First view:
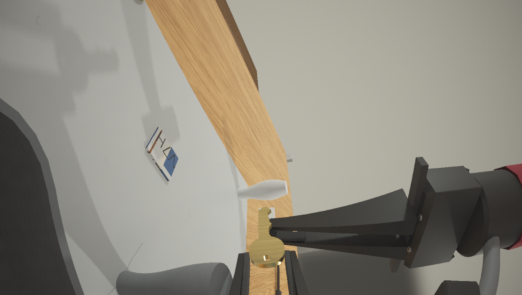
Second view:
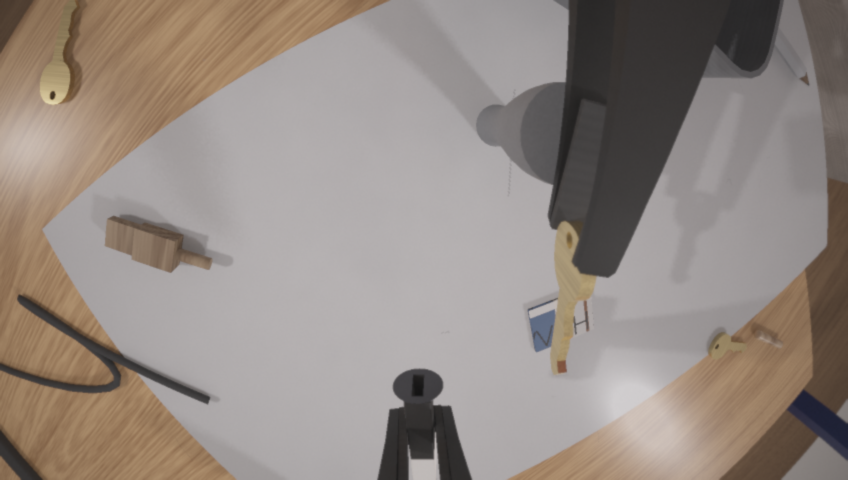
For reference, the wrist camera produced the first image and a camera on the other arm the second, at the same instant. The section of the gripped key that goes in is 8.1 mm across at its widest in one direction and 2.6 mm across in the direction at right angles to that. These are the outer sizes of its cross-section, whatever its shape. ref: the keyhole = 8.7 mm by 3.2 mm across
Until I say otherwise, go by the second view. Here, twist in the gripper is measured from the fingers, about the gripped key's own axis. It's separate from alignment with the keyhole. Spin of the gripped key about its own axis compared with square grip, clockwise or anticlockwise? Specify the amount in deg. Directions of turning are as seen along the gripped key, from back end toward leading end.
anticlockwise, 5°
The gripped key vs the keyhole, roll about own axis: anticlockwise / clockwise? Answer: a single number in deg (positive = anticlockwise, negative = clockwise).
5
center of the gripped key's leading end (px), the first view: x=264, y=208
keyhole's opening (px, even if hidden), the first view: x=268, y=247
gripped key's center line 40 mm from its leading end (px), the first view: x=267, y=259
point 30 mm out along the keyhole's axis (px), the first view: x=270, y=281
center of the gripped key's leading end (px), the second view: x=556, y=371
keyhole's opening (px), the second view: x=418, y=385
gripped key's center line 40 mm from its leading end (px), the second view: x=576, y=241
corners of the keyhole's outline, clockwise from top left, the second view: x=413, y=374, x=424, y=374, x=423, y=396, x=411, y=396
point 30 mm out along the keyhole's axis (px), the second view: x=410, y=293
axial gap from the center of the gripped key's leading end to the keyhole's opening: 1.5 mm
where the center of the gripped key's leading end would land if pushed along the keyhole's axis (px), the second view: x=556, y=375
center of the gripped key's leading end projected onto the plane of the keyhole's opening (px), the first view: x=264, y=206
